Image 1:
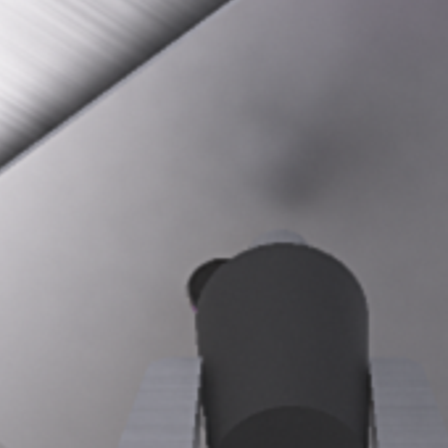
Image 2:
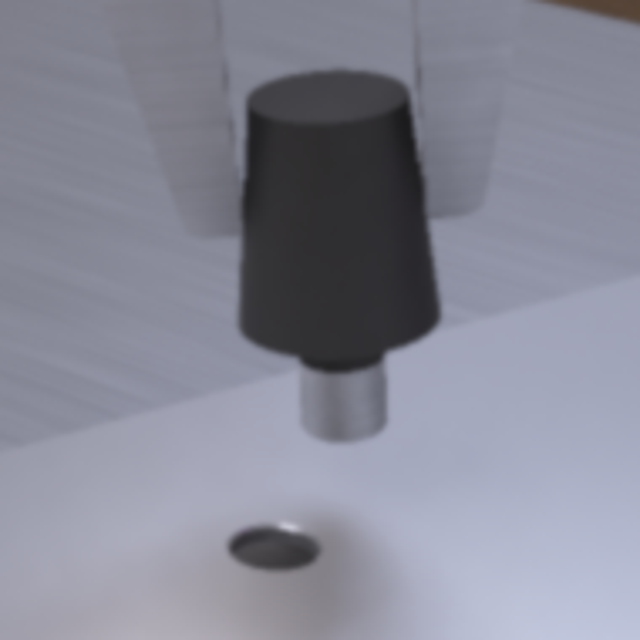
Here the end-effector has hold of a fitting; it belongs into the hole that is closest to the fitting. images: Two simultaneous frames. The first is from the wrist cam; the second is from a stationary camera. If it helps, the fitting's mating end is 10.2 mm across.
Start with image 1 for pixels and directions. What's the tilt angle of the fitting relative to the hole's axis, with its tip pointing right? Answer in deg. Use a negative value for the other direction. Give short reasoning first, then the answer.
Tip at (279, 258)
30 mm back along its center line: (286, 410)
If it were straight, that would be at (310, 410)
The difference has a component of 23.8 px left
At about 8.39 px/mm, that's 23.8 / 8.39 = 2.8 mm
Its tail end leans asin(2.8 / 30) = 5° that way, so its tip points right
So: +5
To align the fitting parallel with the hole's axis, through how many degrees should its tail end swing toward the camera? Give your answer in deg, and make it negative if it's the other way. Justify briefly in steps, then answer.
If it were straight, the fitting would be seen about 35° from end-on
It's seen about 34° from end-on
Its tail end leans 35 - 34 = 1° toward the camera, so its tip points away from the camera
So: -1
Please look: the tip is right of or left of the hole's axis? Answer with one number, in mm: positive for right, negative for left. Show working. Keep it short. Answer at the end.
Tip at (279, 258), hole at (221, 289)
Gap along the axis ≈ 10.2 mm
Pushed straight in, it lands at (271, 219)
Its miss has a component of 60.4 px right
Scale that way ≈ 6.41 px/mm
Offset = 60.4 / 6.41 = 9.4 mm
So: +9.4
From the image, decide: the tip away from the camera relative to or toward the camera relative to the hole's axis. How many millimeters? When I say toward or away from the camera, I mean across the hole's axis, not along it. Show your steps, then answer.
Image 1: tip at (279, 258), hole at (221, 289)
Image 2: tip at (345, 424), hole at (274, 546)
Let g be the gap along the axis, d the offset away from image 1's camera, and s the offset to the right in image 1
s ≈ 9.4 mm
In image 1 it looks -2.8 mm out along the axis: 0.58 g + 0.81 d - 0.04 s = -2.8
In image 2 it looks 14.6 mm out along the axis: 0.87 g - 0.48 d + 0.08 s = 14.6
Solving: g = 10.2 mm, d = -10.3 mm
So: Toward, 10.3 mm
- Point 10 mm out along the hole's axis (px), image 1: (225, 331)
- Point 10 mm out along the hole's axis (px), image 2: (277, 469)
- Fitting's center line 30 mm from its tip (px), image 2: (332, 180)
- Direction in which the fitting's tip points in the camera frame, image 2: [0.05, 0.85, 0.52]
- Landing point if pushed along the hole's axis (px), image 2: (340, 501)
